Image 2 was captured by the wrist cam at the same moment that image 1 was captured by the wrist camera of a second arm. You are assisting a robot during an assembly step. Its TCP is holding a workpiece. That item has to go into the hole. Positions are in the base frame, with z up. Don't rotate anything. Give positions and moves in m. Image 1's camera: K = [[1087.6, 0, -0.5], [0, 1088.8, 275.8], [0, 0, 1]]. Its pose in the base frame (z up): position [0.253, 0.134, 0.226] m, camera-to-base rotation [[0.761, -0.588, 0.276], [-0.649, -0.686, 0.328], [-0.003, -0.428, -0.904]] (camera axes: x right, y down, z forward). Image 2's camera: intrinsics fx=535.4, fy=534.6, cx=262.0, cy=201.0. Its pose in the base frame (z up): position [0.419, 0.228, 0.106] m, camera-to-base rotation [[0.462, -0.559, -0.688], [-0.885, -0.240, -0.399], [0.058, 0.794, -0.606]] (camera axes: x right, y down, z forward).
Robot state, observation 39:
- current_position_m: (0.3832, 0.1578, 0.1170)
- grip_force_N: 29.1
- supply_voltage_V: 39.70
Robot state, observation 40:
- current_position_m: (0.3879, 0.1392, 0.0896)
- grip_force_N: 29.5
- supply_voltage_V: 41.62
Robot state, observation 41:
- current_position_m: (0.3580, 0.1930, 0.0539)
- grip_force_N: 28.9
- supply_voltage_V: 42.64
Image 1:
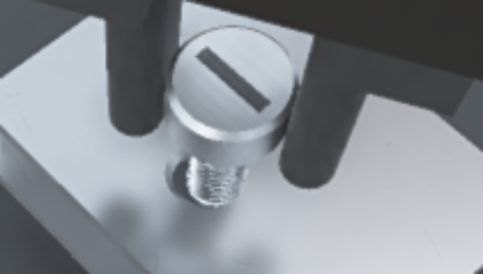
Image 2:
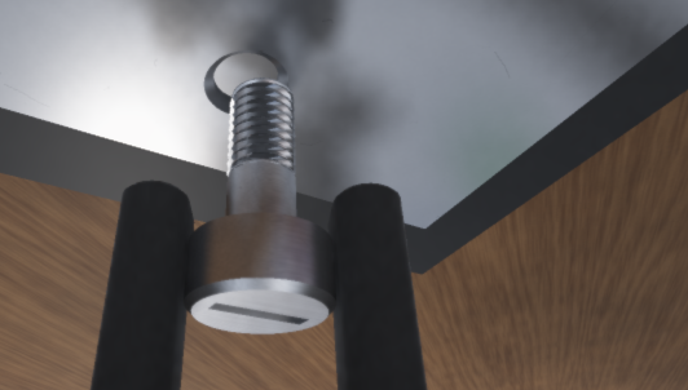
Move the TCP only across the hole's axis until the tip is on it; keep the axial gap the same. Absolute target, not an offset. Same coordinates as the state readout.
(0.3581, 0.1963, 0.0539)
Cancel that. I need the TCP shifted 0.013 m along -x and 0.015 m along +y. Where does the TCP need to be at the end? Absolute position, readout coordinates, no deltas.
(0.3450, 0.2080, 0.0539)
